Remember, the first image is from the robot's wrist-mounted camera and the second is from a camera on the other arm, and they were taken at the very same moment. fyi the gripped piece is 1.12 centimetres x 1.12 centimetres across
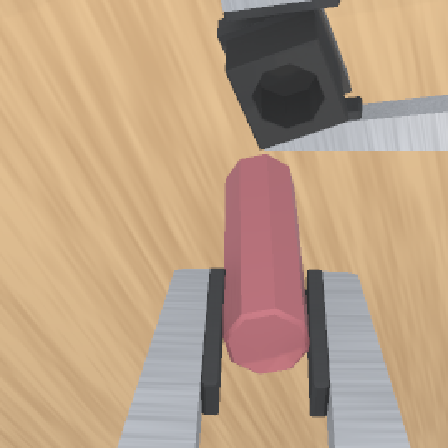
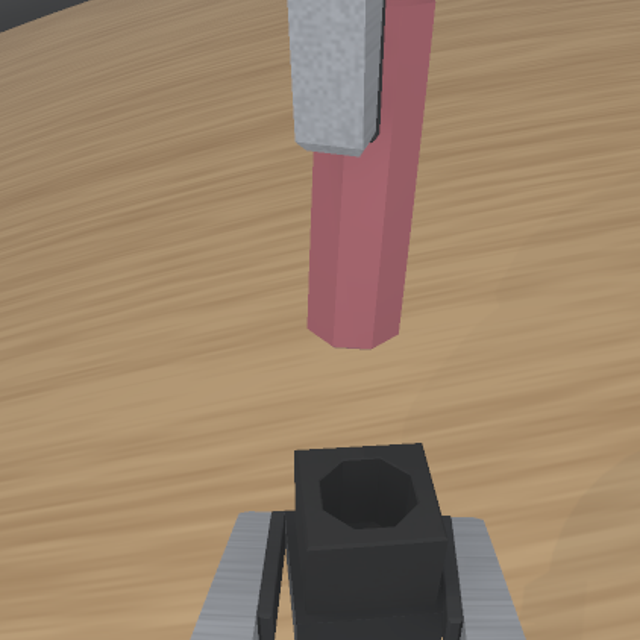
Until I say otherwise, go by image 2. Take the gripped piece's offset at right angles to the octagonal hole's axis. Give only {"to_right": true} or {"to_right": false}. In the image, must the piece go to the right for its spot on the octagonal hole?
{"to_right": true}
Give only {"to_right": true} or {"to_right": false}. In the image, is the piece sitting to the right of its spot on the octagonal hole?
{"to_right": false}
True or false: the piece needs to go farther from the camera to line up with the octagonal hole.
False
